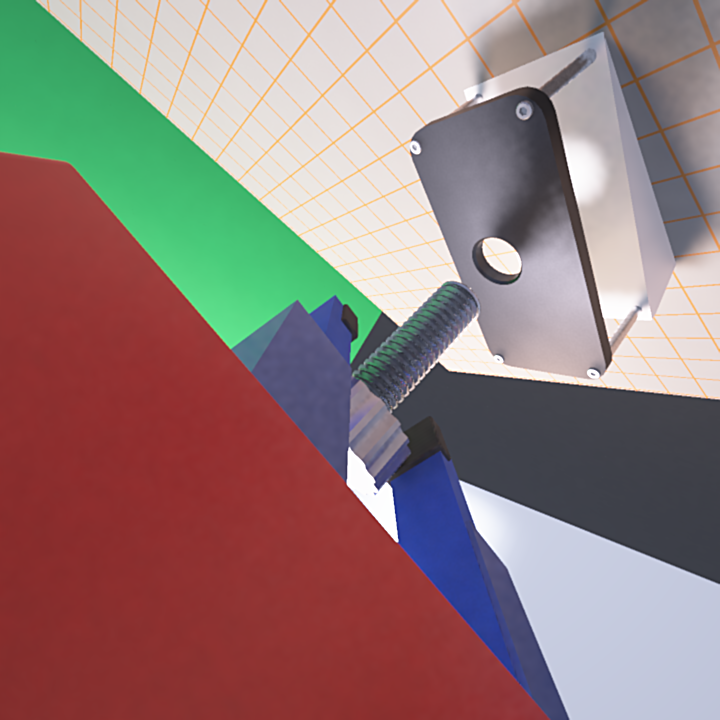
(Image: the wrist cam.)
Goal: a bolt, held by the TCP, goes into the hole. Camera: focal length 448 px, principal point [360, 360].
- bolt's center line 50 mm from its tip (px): [382, 381]
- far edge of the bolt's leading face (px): [451, 309]
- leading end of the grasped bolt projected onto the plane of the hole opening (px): [497, 261]
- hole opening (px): [496, 261]
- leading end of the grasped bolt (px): [460, 299]
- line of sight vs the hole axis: 46°
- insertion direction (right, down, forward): [0.65, -0.64, 0.40]
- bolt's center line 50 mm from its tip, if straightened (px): [382, 381]
